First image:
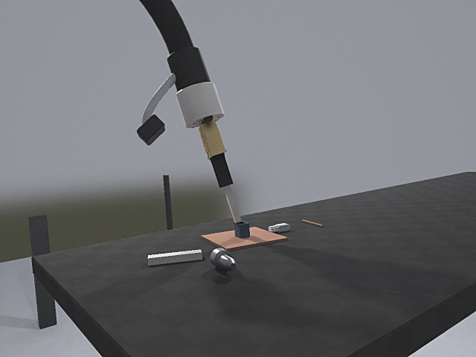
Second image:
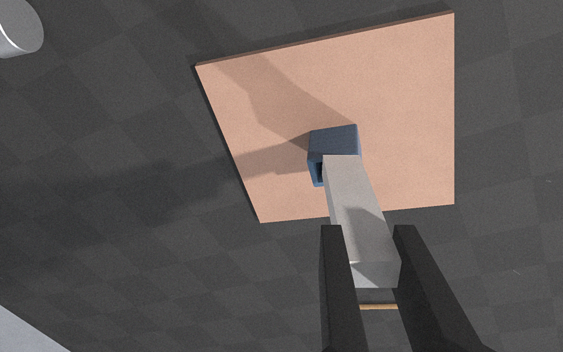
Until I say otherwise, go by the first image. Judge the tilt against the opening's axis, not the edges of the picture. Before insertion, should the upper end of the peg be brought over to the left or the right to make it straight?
right
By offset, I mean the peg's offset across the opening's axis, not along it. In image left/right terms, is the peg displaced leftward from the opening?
Yes
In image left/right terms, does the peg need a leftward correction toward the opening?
No
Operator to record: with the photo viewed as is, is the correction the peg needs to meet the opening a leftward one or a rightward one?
Rightward
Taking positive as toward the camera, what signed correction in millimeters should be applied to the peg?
+1.1 mm
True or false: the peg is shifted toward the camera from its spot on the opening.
False
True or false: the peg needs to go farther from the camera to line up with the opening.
False
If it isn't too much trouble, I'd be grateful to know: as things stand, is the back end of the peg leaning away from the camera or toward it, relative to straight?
Away
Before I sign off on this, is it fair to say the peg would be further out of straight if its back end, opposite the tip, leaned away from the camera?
Yes
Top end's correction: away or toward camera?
toward
